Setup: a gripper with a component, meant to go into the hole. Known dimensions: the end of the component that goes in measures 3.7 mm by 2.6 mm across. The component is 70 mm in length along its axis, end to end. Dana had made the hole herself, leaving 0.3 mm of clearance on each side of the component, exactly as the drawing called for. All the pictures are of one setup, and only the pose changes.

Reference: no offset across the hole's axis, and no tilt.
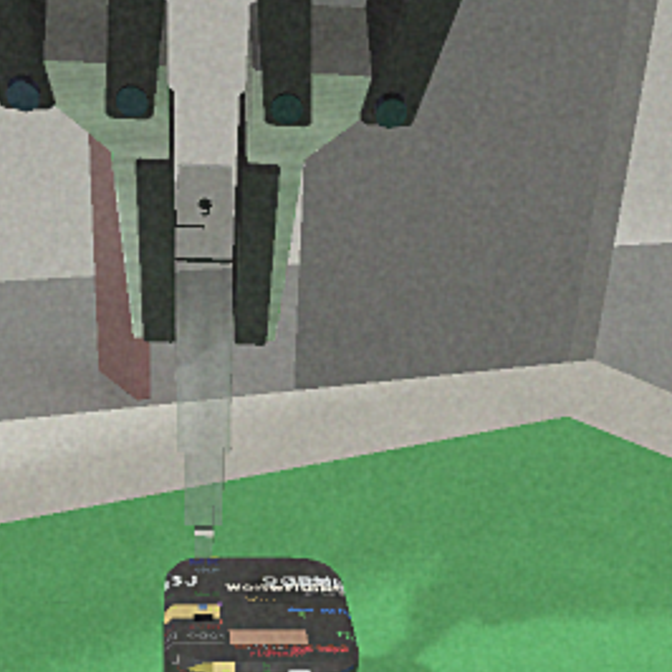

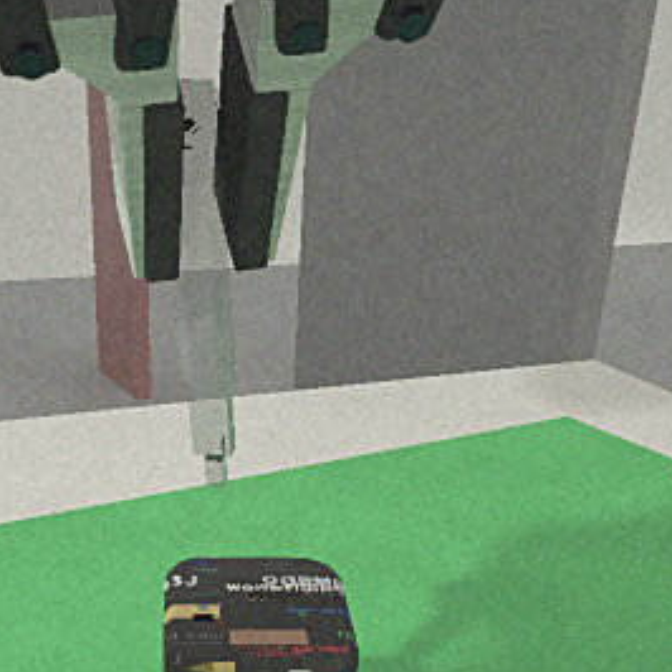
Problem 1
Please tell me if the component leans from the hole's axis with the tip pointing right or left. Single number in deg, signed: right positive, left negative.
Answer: 5

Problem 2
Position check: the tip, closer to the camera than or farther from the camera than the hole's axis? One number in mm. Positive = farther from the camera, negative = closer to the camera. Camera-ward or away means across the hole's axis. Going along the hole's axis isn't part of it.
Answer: 1.9

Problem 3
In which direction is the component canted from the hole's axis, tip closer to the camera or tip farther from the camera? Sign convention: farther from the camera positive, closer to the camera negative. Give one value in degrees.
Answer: 10

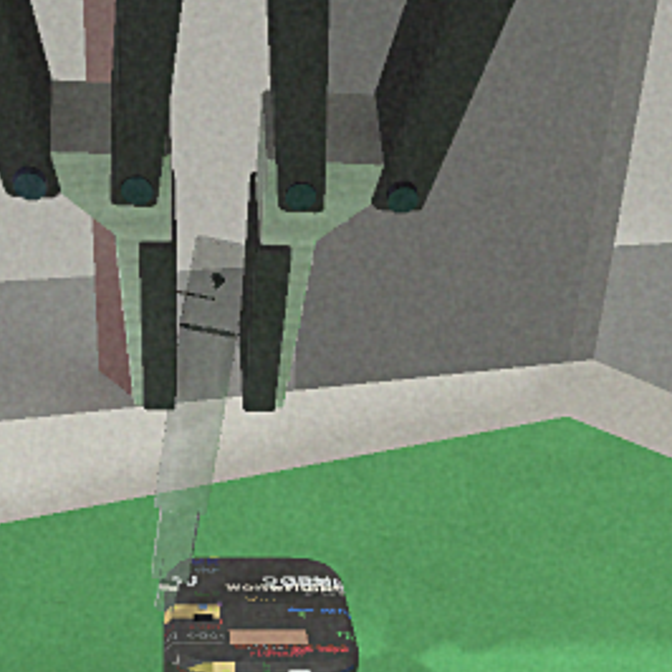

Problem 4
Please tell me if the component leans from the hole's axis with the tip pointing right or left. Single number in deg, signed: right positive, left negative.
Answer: -9

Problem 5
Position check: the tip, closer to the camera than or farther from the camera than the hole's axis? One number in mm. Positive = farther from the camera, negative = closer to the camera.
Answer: -3.1

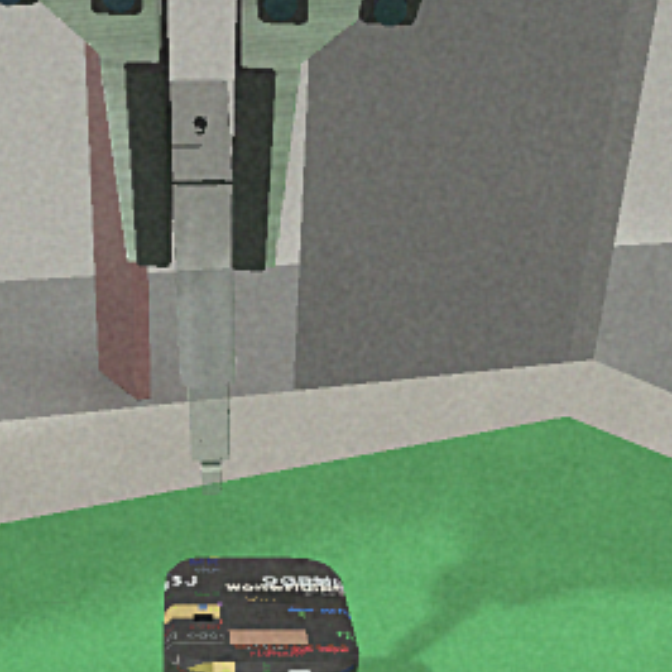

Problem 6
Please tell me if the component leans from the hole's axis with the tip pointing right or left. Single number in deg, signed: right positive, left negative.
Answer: 2

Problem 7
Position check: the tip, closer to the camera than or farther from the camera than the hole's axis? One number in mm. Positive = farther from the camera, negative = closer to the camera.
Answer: 2.1

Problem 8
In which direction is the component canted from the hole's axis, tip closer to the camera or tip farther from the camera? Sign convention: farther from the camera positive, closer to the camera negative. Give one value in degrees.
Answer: 3

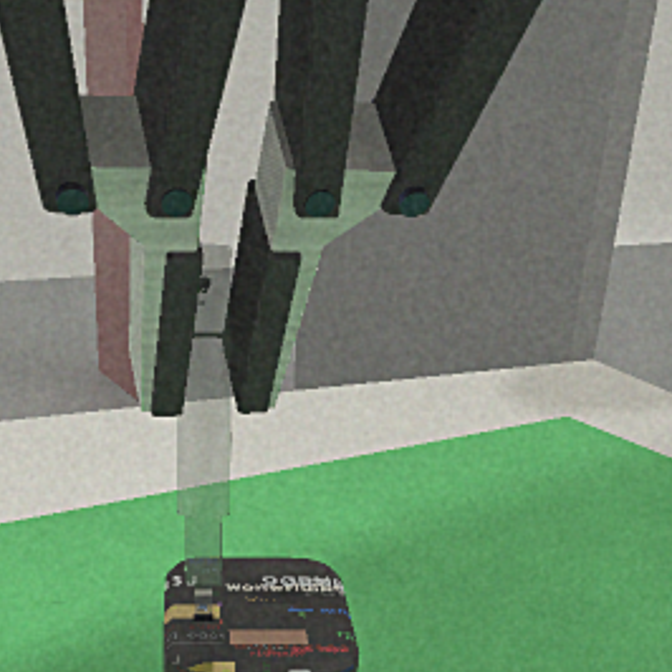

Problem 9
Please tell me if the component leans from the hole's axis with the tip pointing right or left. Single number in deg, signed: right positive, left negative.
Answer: 0

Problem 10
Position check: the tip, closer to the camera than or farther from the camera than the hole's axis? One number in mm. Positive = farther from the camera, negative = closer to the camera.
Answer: -0.1

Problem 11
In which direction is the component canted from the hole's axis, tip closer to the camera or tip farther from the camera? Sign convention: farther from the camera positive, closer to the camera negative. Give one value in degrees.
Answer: 0

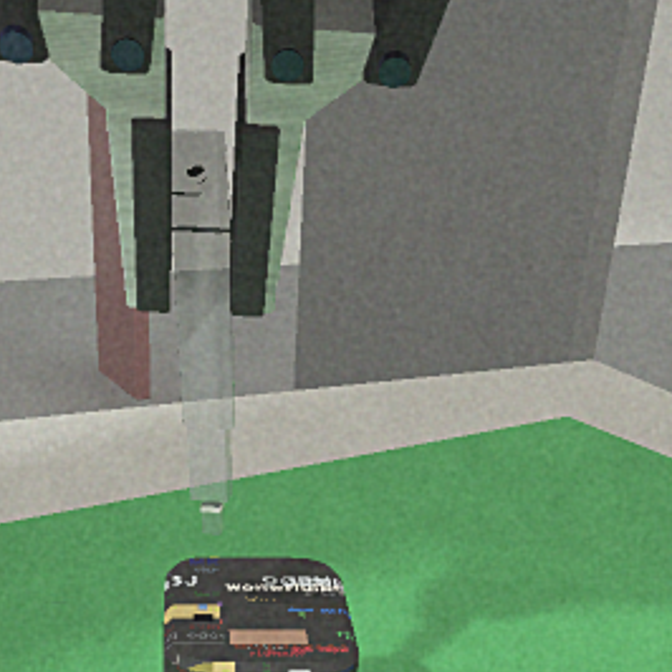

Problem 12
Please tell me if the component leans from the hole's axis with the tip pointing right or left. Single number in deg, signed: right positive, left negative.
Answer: 3

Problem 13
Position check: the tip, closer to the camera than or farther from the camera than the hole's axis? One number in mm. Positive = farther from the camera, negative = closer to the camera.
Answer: -0.8

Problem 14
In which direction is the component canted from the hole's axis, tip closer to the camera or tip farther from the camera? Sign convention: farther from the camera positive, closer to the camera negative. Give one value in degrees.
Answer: 1

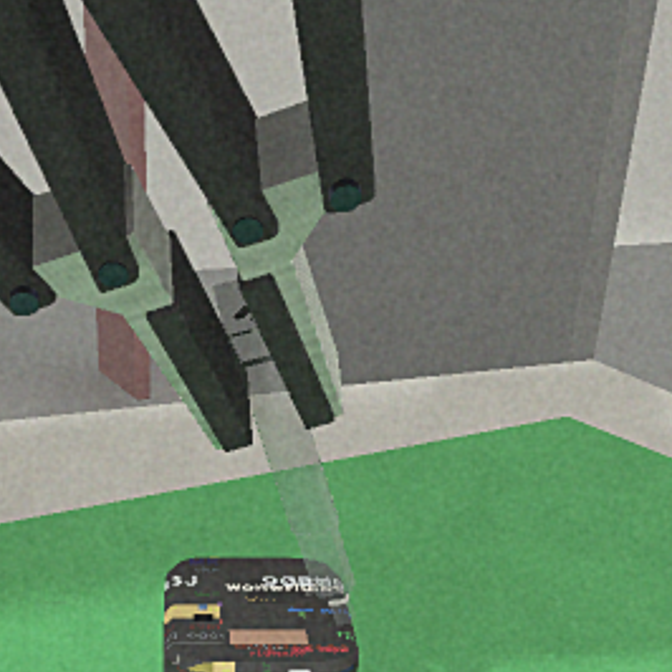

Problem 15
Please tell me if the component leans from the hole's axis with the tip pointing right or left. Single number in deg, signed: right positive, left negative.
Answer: 20

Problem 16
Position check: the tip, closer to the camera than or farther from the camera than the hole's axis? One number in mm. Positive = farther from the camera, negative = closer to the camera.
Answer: -0.3

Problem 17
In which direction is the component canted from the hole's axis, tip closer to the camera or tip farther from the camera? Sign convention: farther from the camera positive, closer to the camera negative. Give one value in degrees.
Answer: 1

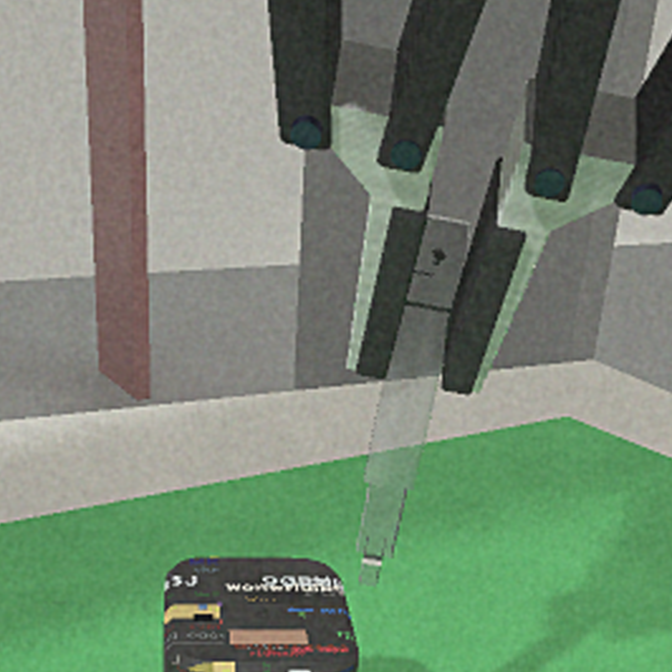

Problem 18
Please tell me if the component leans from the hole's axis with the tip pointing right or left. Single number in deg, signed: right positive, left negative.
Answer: -7

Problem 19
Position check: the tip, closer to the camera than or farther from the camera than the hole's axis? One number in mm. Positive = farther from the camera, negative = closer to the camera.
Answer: 5.2

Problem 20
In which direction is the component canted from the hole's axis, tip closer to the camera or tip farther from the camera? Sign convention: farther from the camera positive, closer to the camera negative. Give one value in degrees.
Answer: 0
